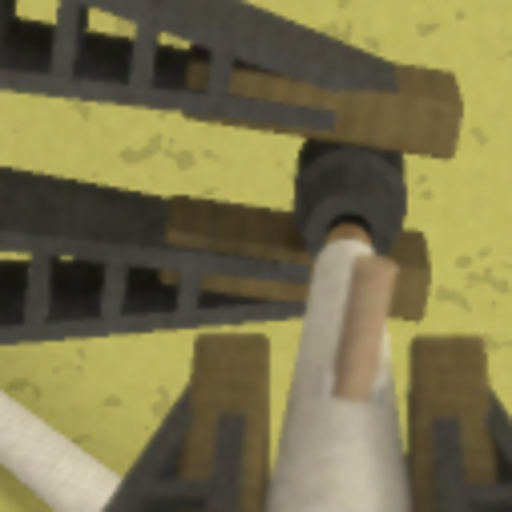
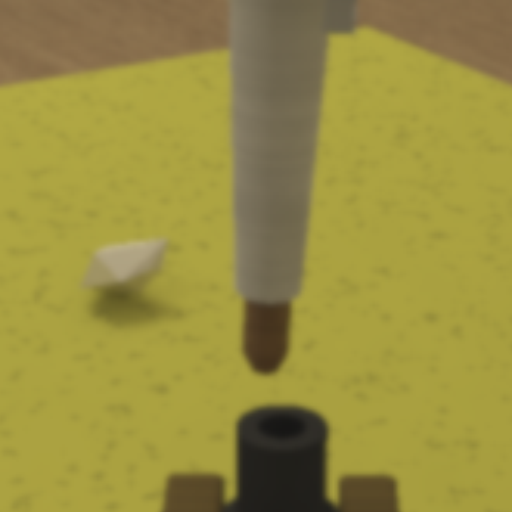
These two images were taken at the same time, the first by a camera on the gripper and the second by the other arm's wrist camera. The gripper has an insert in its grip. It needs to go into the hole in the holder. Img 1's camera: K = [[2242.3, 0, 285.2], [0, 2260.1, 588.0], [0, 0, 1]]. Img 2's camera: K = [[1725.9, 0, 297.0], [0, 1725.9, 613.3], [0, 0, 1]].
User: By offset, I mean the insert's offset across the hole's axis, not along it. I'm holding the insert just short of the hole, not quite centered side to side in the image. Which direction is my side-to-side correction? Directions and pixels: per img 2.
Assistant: Rightward.
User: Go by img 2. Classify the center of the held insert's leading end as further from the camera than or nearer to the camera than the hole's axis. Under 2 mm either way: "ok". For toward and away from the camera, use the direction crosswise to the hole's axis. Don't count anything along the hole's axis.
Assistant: ok
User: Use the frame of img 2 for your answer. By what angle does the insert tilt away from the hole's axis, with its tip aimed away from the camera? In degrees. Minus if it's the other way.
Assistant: 0
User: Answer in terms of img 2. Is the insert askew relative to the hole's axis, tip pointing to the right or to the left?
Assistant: Left
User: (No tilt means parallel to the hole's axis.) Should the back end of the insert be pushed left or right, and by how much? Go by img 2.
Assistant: Left, 2°
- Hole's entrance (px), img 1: [349, 235]
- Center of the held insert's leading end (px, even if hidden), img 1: [348, 239]
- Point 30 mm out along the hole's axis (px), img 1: [347, 344]
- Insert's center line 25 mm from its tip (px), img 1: [344, 341]
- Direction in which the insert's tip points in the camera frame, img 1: [0.04, -0.49, 0.87]
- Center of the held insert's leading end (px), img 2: [264, 368]
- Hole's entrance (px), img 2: [281, 426]
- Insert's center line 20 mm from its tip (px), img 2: [273, 160]
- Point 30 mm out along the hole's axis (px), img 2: [284, 117]
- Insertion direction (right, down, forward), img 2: [-0.01, 0.82, 0.58]
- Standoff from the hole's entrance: 6.3 mm
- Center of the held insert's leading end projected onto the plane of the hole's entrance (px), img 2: [264, 428]
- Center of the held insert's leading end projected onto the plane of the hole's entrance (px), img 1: [348, 219]
